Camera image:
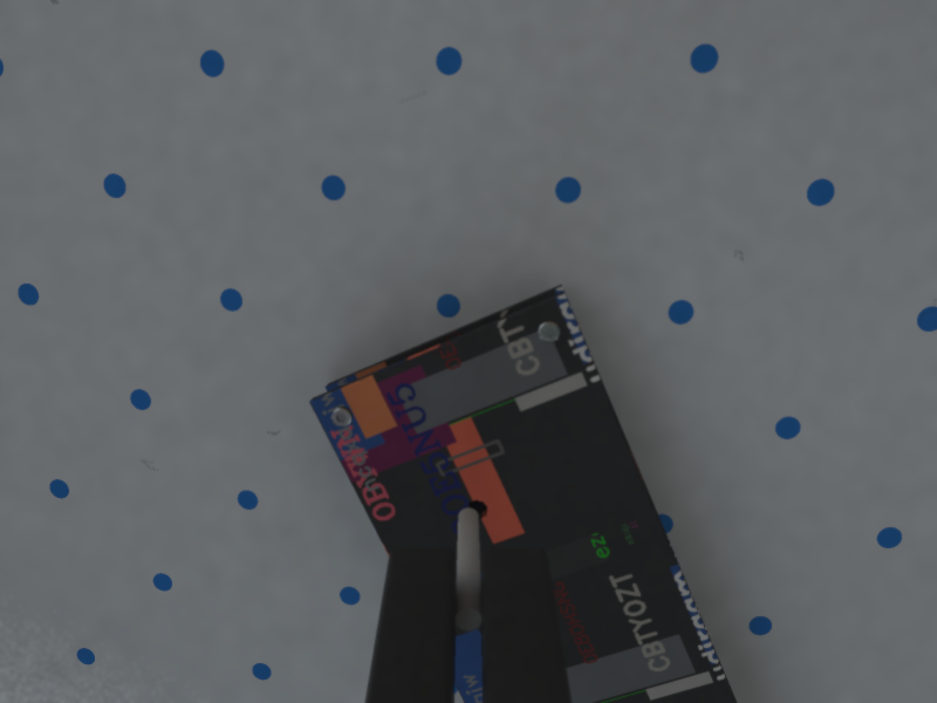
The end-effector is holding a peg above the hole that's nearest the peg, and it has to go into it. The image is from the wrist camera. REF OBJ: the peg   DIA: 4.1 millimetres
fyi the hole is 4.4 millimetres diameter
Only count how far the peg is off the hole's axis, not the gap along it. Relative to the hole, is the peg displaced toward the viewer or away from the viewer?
Toward the viewer
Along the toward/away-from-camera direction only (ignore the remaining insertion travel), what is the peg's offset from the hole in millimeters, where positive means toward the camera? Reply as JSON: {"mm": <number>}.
{"mm": 1}
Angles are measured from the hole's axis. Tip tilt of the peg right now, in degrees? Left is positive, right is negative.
+6°
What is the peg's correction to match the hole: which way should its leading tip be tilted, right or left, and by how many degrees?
Right, 6 degrees
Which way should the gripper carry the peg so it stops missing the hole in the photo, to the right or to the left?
It should carry it to the right.
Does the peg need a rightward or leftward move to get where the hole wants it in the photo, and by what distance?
Rightward, 1 mm
